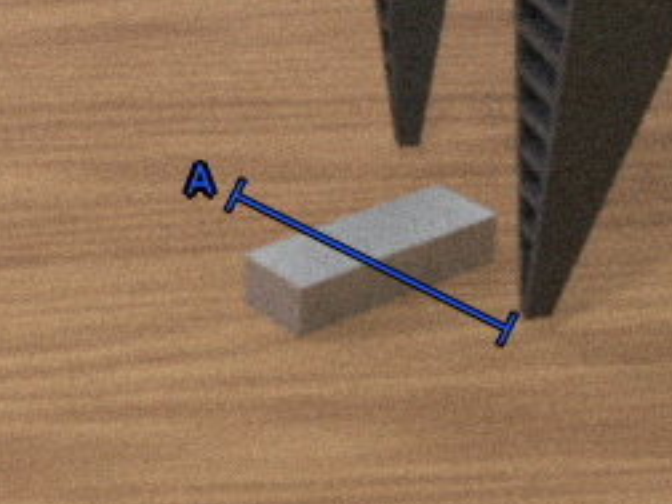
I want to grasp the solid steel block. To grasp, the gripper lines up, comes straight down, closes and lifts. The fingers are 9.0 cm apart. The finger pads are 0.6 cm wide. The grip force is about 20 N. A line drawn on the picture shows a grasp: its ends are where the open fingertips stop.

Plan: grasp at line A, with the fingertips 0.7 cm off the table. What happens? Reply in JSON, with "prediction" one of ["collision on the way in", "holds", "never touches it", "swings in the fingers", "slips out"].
{"prediction": "holds"}
